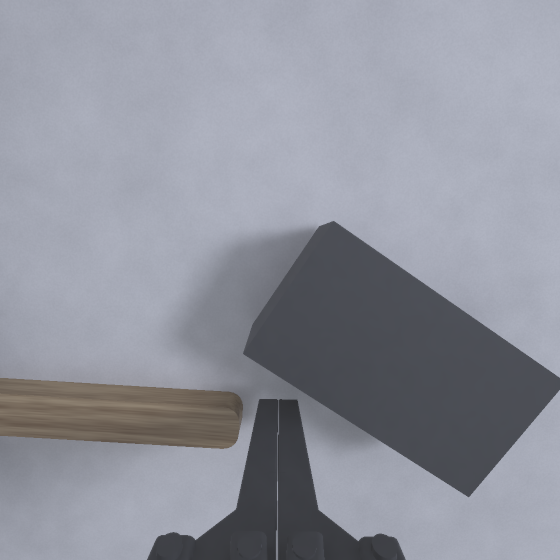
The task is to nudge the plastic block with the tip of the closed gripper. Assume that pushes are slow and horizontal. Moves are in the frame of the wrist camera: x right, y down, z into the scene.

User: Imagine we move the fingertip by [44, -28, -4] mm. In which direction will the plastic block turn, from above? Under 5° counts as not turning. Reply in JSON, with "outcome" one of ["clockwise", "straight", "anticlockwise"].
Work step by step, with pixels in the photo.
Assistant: The push goes from [278, 417] to [396, 346].
In the photo, it goes mostly right.
The center of mass is at [386, 349].
The push's line passes through the center of mass.
Pushing right, through the center of mass, slides it with almost no turn.
Answer: {"outcome": "straight"}
